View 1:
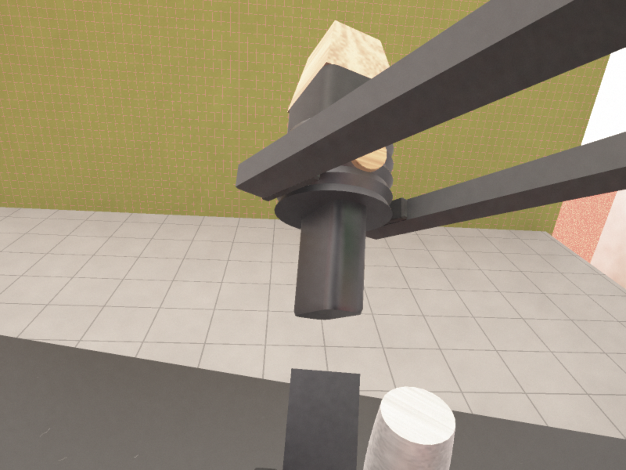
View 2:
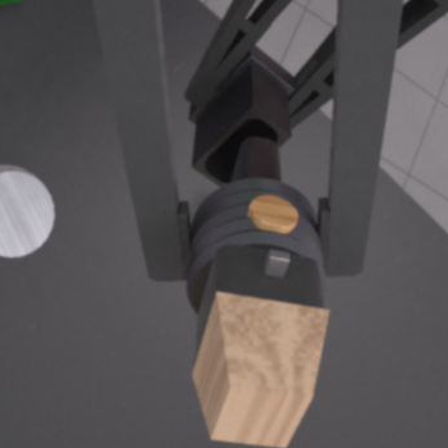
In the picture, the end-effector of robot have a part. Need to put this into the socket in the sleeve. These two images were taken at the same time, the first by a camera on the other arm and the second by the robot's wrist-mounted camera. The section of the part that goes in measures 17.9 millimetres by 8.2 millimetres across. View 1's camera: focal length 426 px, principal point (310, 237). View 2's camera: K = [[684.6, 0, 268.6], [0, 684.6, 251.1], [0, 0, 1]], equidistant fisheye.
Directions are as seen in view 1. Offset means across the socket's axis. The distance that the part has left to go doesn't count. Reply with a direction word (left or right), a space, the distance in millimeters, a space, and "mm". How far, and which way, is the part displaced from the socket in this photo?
left 0.6 mm

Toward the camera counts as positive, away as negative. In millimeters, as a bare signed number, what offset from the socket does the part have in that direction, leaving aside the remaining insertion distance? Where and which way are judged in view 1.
3.2

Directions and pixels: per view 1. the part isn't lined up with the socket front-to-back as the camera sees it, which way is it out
forward, toward the camera

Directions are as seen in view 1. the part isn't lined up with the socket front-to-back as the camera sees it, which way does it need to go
back, away from the camera
